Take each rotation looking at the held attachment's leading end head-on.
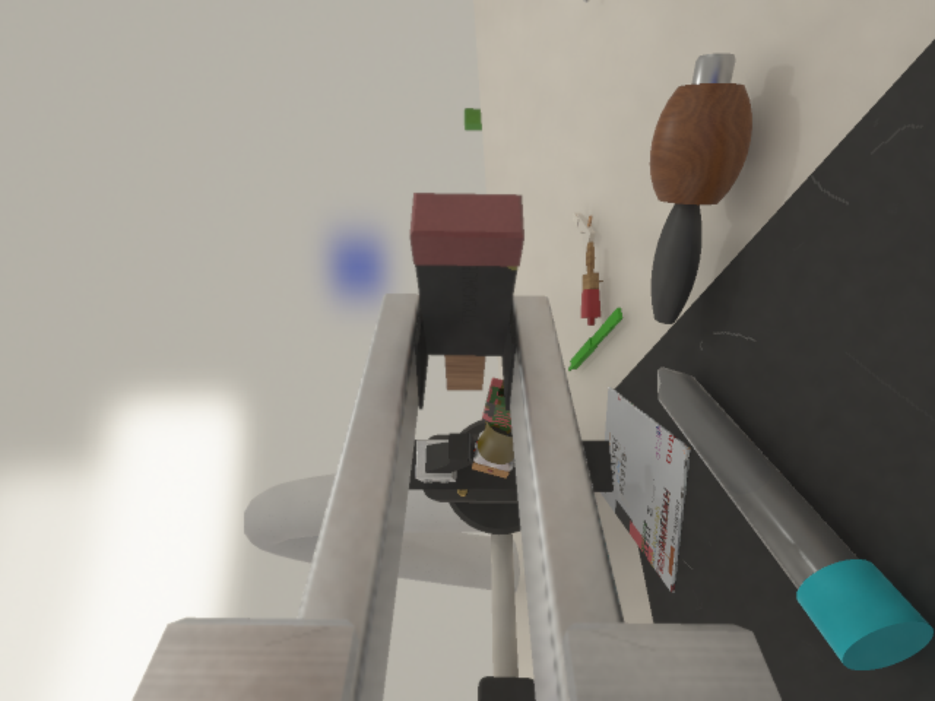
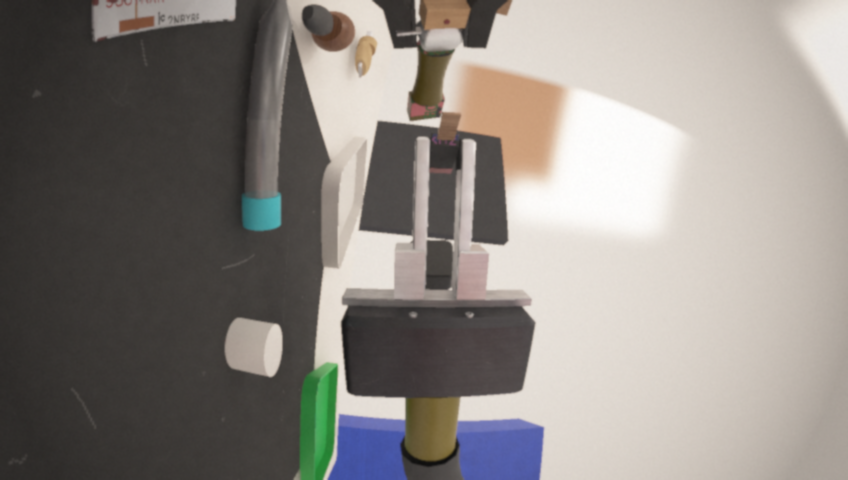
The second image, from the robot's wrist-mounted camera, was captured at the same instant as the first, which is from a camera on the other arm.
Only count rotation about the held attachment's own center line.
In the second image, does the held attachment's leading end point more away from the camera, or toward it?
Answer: away

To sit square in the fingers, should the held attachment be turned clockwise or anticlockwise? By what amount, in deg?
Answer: 13° anticlockwise

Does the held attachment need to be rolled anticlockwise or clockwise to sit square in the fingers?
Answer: anticlockwise

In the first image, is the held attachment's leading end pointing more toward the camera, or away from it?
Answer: toward
